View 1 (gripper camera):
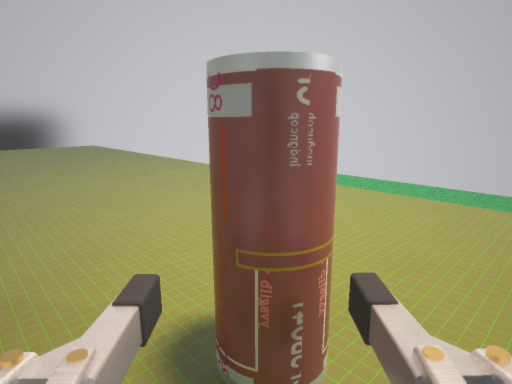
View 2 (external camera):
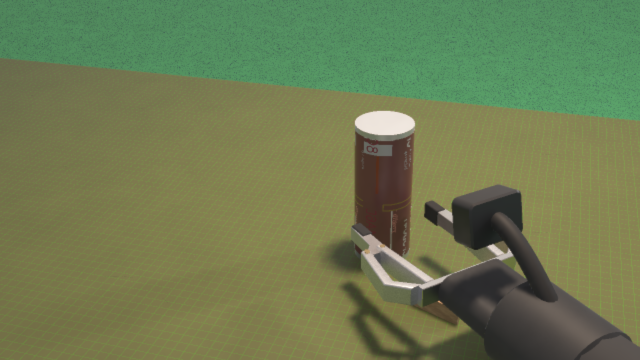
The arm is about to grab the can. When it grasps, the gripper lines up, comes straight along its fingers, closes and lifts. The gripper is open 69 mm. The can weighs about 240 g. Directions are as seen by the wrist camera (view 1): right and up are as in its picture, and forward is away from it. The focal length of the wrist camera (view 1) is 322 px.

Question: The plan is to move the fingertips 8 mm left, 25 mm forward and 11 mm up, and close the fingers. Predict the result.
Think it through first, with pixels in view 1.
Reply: Open fingertips: (160, 250) and (315, 249)
Their height above the table: 56 mm
Way in: a finger hits the can at (324, 249).
Answer: A finger hits the can on the way in.

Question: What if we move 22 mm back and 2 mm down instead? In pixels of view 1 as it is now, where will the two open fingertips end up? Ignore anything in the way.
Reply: (140, 324) and (369, 322)

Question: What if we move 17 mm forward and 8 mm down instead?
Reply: (173, 299) and (337, 298)

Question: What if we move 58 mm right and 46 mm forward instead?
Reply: (301, 265) and (436, 264)

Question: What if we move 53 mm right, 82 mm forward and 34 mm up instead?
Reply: (285, 198) and (396, 197)
